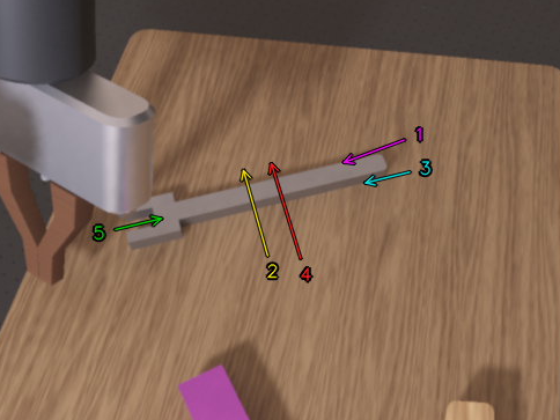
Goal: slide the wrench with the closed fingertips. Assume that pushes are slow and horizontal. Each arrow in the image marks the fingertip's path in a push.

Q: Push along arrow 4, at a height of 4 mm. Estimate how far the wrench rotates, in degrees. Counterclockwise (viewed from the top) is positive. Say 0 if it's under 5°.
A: 29

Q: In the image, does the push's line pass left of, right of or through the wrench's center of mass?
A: Right of it

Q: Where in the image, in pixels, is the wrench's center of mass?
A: (246, 198)

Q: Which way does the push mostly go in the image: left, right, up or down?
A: up
